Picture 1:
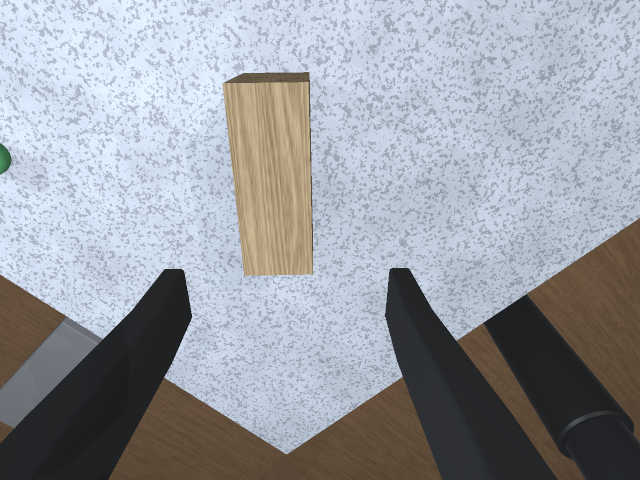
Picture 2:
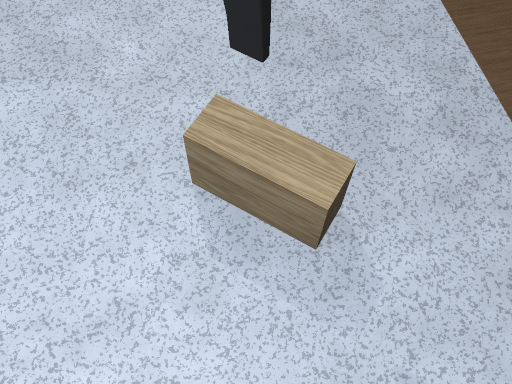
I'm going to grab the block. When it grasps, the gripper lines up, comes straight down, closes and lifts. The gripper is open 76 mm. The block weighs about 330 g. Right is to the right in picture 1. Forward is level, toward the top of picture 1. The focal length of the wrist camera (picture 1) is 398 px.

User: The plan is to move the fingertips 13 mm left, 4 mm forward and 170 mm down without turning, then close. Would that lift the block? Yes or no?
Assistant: Yes

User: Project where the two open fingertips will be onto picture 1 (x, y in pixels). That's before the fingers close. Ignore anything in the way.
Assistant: [233, 162] and [333, 161]

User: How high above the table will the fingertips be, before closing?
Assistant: 37 mm
